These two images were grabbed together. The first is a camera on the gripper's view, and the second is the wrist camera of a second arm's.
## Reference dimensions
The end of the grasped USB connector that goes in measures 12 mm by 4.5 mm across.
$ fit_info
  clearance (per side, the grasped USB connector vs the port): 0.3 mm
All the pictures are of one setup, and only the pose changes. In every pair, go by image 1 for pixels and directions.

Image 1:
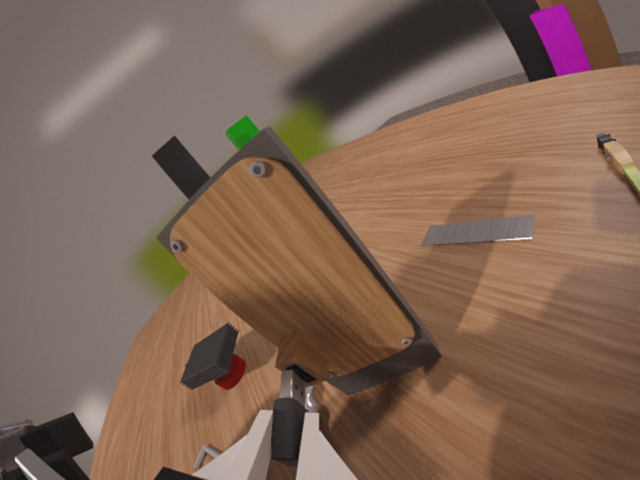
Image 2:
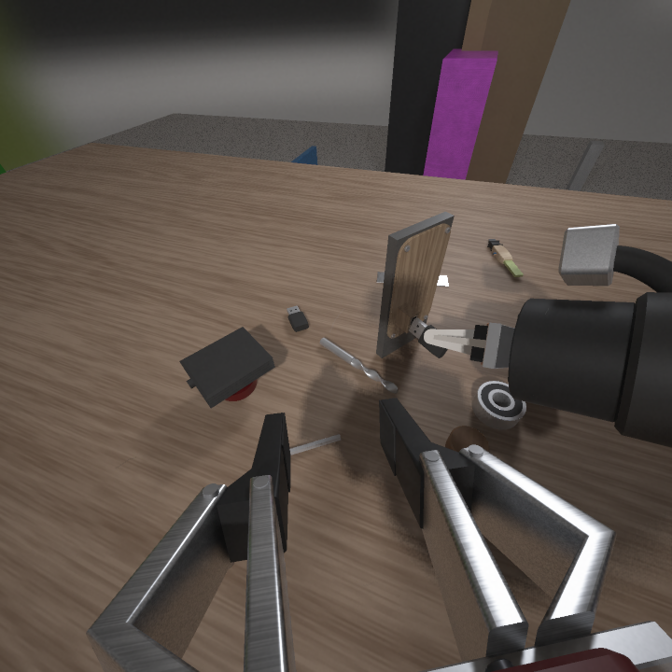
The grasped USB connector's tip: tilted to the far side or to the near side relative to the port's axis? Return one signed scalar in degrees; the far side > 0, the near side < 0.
-1
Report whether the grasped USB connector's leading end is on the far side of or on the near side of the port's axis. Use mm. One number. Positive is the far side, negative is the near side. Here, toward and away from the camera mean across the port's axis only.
0.4
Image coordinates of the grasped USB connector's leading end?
(293, 377)

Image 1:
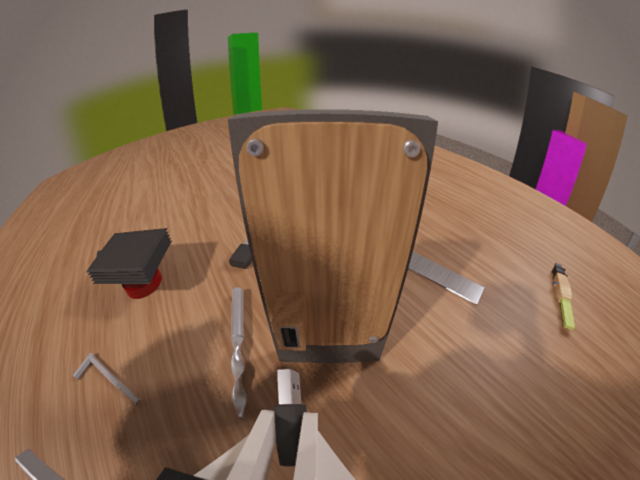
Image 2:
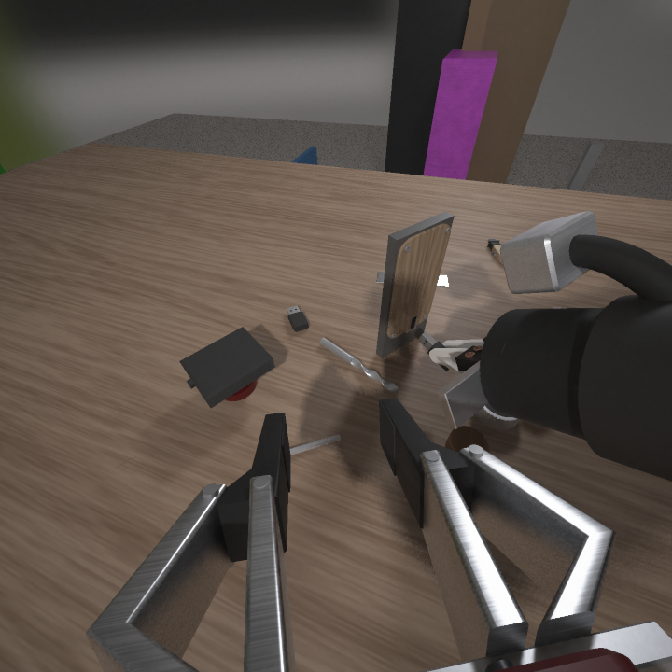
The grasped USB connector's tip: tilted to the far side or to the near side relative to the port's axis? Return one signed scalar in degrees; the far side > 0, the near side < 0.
-17
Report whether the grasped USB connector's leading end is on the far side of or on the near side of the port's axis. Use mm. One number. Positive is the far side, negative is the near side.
5.3
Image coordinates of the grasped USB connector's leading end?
(288, 371)

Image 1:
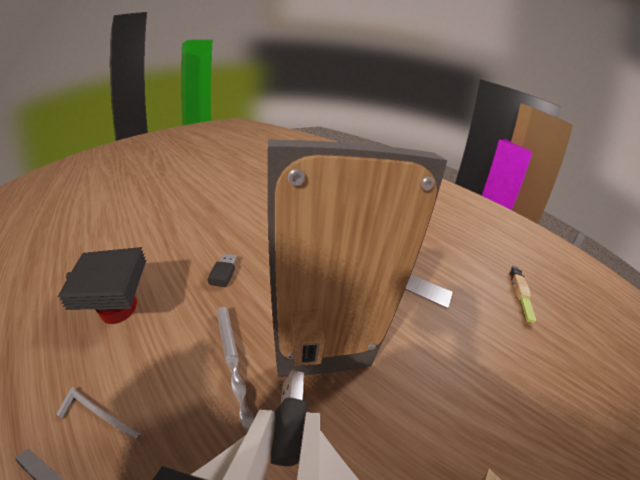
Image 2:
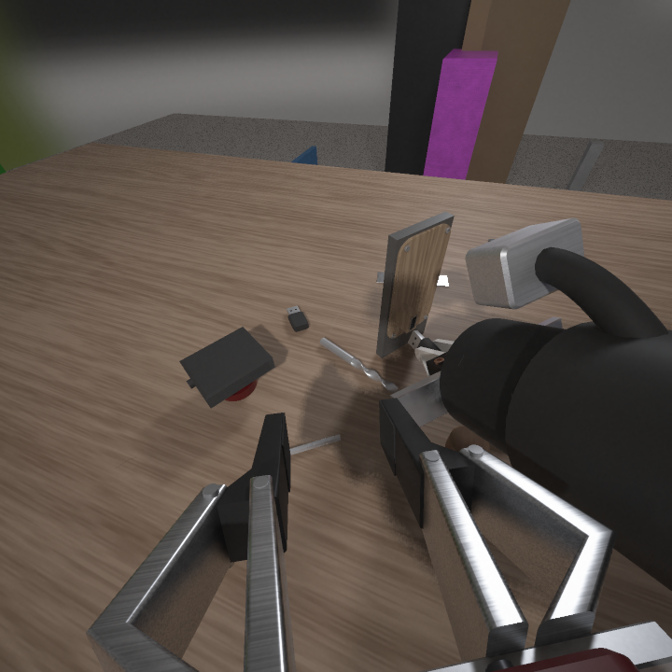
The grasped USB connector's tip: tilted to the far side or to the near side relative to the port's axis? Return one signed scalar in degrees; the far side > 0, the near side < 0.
5
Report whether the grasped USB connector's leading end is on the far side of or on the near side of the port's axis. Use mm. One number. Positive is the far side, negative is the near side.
4.2
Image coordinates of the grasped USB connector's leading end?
(293, 378)
